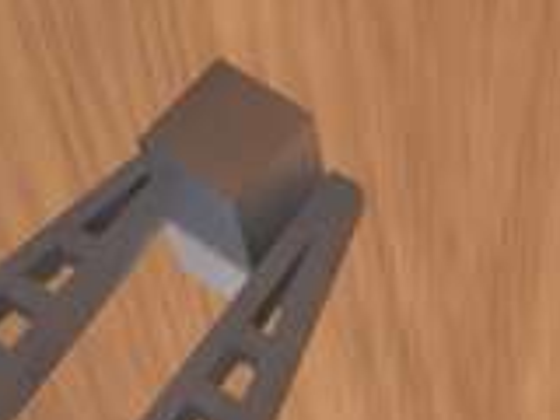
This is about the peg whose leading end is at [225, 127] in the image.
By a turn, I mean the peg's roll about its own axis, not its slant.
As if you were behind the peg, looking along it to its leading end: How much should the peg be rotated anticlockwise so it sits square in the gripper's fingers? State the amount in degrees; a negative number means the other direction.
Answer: -4.7

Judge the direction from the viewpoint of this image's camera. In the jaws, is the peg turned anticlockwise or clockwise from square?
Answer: Clockwise
